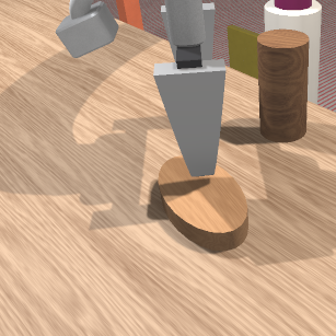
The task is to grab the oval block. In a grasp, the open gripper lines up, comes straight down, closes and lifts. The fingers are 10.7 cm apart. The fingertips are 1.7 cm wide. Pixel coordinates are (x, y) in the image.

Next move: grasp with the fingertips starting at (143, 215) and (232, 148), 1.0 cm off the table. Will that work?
Yes
